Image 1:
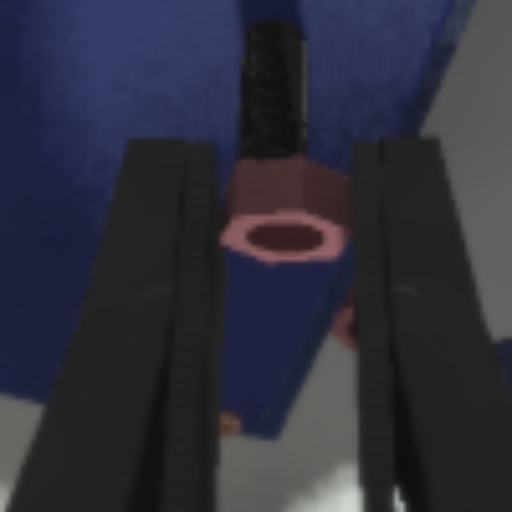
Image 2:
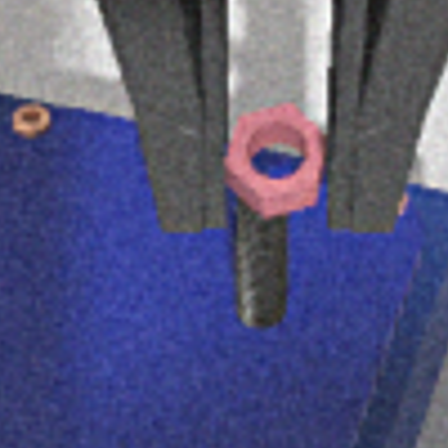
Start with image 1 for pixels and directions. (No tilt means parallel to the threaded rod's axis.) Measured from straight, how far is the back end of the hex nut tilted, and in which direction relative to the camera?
20.1°, away from the camera
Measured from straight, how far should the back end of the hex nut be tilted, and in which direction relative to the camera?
20.1°, toward the camera
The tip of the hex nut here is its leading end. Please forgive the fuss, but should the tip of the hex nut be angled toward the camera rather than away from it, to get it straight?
No
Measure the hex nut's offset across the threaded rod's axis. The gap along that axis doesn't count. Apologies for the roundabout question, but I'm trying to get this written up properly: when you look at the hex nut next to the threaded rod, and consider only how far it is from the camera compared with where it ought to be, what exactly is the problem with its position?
It's too close to the camera
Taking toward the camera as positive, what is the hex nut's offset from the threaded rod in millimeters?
1.3 mm
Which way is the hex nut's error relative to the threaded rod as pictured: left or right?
Right
